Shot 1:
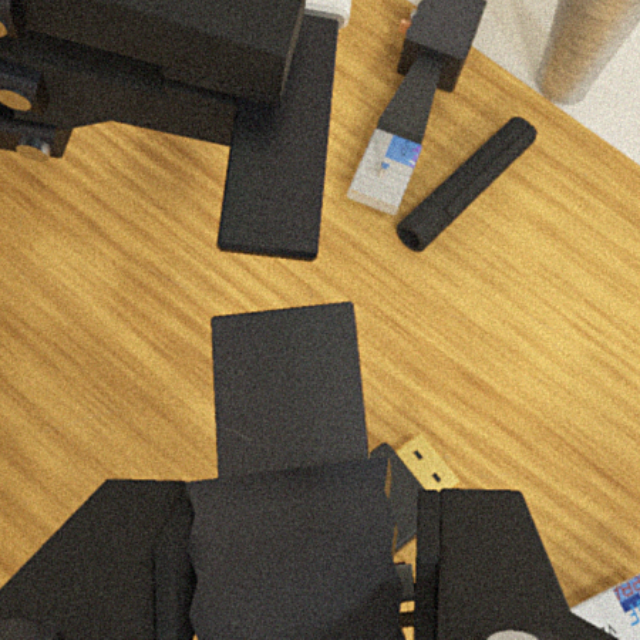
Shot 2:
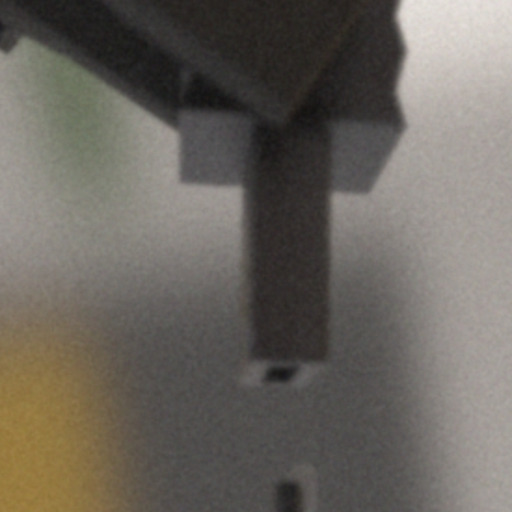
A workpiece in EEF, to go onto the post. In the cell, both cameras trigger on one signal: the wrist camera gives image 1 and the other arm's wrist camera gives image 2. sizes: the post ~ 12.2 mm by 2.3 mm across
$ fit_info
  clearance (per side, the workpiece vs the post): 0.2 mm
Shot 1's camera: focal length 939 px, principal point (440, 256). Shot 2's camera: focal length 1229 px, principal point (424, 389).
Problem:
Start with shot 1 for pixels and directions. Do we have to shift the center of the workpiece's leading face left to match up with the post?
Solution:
Yes
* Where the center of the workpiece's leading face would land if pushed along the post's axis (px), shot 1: (291, 253)
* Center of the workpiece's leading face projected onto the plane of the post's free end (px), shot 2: (281, 468)
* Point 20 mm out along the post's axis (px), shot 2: (294, 229)
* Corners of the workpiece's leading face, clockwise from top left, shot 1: (209, 315), (353, 299), (356, 315), (220, 331)

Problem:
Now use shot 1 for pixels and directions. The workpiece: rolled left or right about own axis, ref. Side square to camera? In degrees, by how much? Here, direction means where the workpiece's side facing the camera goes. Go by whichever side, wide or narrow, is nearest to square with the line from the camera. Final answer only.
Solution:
Left, 6 degrees
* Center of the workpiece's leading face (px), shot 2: (280, 374)
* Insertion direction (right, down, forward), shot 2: [0.00, 1.00, 0.05]
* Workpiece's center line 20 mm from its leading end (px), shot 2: (284, 146)

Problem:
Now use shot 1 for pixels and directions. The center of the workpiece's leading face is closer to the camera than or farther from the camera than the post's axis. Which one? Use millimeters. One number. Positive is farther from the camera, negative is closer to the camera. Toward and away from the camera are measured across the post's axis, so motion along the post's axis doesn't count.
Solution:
-1.5
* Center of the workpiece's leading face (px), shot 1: (285, 315)
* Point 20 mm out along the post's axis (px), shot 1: (248, 418)
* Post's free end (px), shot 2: (296, 472)
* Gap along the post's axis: 8.0 mm

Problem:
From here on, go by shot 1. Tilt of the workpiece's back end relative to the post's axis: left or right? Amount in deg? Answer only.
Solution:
Right, 10 degrees

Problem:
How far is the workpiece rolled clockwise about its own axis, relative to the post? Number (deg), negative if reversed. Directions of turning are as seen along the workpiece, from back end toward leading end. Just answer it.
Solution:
-11
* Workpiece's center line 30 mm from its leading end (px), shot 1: (305, 585)

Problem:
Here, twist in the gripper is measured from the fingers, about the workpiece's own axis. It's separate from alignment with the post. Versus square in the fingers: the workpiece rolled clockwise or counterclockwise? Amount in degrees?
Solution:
0 degrees
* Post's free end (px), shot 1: (267, 255)
